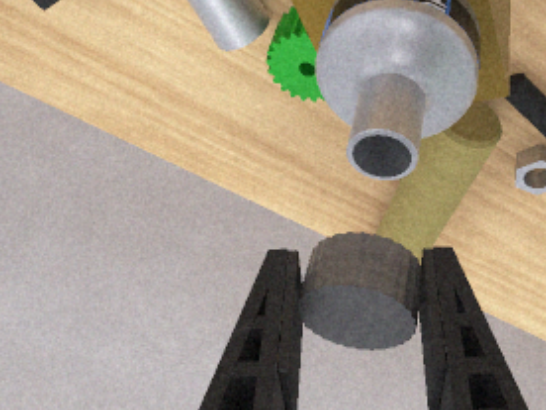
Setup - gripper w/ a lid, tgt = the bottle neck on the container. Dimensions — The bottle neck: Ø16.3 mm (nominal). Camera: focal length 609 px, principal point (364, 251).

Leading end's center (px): (366, 268)
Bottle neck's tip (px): (381, 156)
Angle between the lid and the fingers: 11.7°
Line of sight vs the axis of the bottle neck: 46.5°
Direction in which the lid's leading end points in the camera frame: [0.16, -0.79, 0.60]
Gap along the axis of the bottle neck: 27.5 mm
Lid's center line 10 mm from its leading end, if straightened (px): (358, 311)
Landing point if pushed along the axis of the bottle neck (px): (383, 169)
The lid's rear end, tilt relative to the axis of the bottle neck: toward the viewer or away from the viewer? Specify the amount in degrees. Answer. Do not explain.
2.1° toward
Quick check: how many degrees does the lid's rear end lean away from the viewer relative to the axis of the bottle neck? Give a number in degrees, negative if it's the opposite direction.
-2.1
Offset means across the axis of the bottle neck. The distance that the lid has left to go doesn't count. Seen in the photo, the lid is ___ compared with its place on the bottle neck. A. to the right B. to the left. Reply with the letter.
A
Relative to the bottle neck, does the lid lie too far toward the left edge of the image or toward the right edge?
It lies too far toward the right edge.
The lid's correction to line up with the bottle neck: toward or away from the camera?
Toward
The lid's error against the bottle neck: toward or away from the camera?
Away
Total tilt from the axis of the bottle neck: 2.5°
